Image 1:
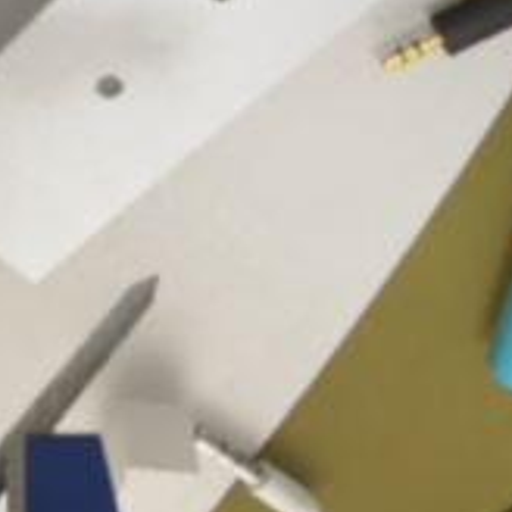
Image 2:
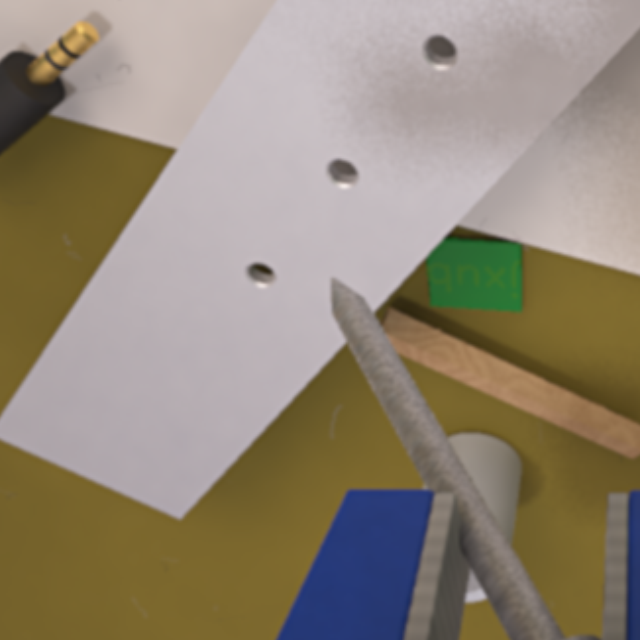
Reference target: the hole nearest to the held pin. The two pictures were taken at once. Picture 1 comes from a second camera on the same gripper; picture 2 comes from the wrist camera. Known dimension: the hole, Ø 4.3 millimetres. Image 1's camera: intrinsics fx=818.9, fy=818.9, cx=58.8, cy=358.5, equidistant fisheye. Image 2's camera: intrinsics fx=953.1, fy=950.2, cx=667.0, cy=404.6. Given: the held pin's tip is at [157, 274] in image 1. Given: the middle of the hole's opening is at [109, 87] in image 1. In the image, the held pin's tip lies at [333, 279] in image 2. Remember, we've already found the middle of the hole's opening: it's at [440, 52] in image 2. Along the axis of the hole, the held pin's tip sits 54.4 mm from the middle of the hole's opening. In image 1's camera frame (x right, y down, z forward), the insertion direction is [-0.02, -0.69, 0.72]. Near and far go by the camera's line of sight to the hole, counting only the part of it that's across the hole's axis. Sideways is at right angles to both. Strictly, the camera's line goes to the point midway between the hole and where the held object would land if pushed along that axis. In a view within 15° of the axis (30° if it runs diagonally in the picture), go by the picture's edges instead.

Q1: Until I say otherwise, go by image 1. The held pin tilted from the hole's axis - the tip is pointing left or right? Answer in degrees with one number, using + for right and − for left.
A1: 29

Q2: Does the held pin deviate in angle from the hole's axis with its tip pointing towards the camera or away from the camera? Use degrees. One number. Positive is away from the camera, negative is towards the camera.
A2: 9

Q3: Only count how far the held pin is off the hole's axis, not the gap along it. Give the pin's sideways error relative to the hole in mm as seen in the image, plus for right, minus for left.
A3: +2.2 mm

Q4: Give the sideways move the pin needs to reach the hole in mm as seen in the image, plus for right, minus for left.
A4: -2.2 mm
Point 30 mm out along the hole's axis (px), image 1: [123, 172]
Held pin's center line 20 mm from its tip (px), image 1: [81, 368]
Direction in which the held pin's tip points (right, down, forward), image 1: [0.49, -0.57, 0.66]
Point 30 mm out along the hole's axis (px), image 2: [400, 158]
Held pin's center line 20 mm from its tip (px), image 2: [402, 401]
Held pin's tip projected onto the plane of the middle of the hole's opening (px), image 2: [424, 52]
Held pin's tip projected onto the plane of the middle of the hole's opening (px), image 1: [122, 87]
